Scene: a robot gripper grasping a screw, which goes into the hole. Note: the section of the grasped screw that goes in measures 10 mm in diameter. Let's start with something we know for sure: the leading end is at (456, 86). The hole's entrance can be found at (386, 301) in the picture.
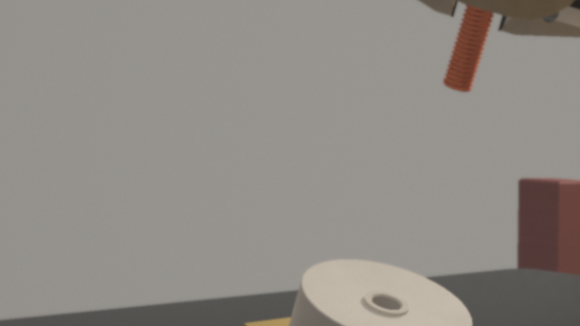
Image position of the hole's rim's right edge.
(401, 305)

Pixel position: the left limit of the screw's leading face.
(442, 82)

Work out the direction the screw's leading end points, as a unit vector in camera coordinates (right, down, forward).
[-0.28, 0.91, 0.30]

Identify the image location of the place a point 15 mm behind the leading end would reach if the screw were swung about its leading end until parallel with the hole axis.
(469, 44)

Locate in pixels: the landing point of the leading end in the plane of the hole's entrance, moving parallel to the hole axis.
(391, 303)

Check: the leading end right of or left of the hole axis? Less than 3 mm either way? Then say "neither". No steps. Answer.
neither

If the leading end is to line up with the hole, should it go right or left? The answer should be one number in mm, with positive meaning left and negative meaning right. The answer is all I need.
1.9

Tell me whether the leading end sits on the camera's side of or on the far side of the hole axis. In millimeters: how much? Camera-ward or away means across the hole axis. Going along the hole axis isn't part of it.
0.5 mm to the camera's side

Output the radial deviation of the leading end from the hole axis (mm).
2.0
